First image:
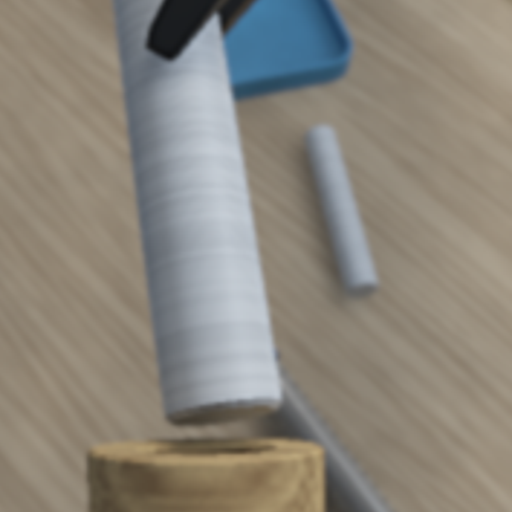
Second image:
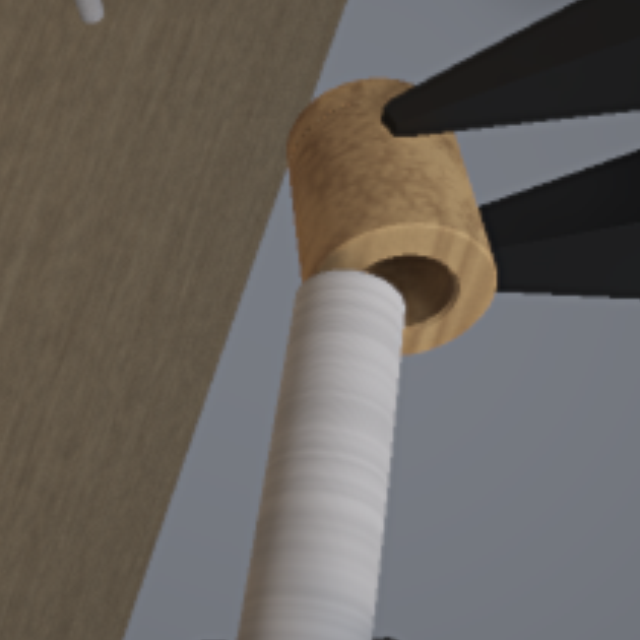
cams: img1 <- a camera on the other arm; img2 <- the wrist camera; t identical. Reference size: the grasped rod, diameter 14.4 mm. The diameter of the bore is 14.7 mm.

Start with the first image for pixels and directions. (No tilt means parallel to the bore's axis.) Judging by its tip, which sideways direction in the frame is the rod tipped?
Right
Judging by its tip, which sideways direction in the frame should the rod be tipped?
Left
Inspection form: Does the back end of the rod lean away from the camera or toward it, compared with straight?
The back end leans 12° away from the camera.
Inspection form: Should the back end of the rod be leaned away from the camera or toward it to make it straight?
The back end should be leaned 12° toward the camera.
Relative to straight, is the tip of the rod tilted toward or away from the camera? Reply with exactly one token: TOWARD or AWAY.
TOWARD
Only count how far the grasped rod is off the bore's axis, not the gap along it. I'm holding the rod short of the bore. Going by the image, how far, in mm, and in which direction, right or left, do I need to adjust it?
2 mm, left
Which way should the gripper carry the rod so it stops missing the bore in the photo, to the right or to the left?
It should carry it to the left.
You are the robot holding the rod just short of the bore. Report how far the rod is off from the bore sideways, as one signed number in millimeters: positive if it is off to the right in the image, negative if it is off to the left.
+2 mm
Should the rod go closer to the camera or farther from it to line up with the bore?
Closer
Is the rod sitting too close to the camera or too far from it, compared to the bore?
Too far
